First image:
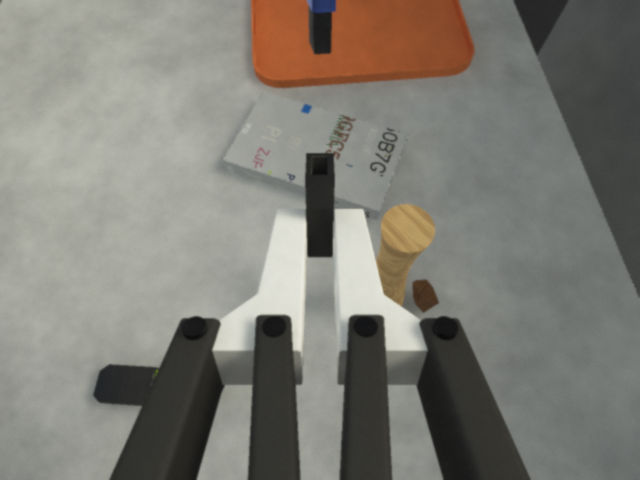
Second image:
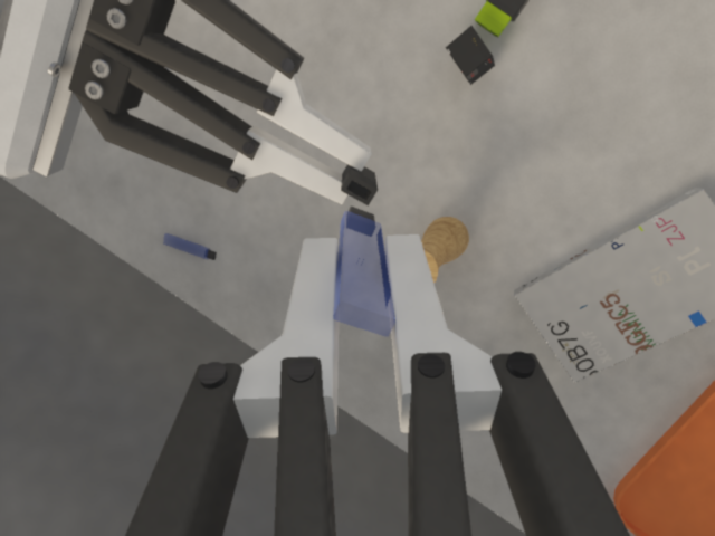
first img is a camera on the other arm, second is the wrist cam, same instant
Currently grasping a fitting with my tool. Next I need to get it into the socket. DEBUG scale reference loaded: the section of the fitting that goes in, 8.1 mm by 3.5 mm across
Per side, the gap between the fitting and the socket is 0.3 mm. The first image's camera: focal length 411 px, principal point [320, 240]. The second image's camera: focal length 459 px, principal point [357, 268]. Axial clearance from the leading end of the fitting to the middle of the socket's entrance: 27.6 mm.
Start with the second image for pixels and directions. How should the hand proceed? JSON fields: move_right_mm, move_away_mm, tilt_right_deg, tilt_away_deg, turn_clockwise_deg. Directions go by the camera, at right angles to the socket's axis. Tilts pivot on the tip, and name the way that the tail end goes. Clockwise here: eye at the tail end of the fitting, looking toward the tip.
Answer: {"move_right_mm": 0.0, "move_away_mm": 0.0, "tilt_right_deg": 0, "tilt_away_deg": 0, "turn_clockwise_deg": 8}
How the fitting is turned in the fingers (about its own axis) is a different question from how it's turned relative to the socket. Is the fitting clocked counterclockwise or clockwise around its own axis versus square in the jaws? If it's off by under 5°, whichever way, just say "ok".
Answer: clockwise
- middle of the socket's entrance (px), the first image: [320, 165]
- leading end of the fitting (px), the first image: [319, 47]
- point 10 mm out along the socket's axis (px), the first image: [320, 128]
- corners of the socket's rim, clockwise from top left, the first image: [312, 156], [327, 156], [328, 174], [311, 174]
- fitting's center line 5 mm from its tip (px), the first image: [319, 20]
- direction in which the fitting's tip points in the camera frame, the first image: [0.00, 0.74, 0.67]
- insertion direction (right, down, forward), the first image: [0.00, 0.74, 0.67]
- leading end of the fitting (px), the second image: [360, 214]
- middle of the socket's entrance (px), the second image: [359, 190]
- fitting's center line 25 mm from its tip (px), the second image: [361, 246]
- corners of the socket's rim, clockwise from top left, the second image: [351, 179], [372, 191], [366, 200], [346, 189]
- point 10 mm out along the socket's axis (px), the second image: [359, 198]
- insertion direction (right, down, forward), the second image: [-0.01, -0.43, 0.90]
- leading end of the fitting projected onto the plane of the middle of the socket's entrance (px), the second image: [359, 190]
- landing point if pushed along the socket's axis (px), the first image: [319, 165]
